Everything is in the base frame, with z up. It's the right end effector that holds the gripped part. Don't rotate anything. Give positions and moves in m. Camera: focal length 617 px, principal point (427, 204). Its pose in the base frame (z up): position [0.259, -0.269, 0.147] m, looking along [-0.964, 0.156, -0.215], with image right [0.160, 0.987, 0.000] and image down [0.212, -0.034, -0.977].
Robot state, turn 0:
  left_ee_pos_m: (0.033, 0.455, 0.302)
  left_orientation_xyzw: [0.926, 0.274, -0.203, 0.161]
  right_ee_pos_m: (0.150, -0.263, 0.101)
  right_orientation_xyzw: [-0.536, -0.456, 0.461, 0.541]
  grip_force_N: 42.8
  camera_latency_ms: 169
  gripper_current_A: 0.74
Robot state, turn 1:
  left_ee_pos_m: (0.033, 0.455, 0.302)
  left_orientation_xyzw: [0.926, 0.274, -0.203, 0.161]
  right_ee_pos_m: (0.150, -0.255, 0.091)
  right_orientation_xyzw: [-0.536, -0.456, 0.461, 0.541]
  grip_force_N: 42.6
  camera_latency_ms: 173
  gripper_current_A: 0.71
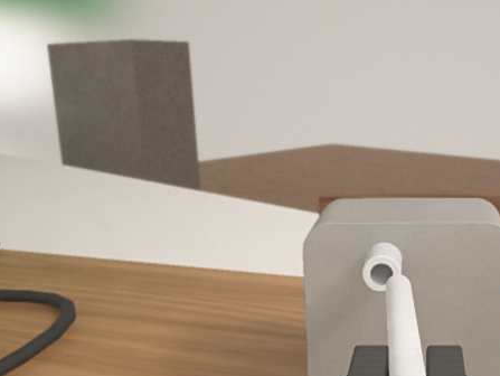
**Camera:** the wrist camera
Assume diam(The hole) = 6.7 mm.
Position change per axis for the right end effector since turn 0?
(0.000, 0.008, -0.010)
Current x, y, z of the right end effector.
(0.150, -0.255, 0.091)
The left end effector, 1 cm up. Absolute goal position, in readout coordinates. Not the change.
(0.033, 0.455, 0.312)
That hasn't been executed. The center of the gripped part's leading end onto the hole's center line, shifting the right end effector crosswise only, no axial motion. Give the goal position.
(0.149, -0.260, 0.087)
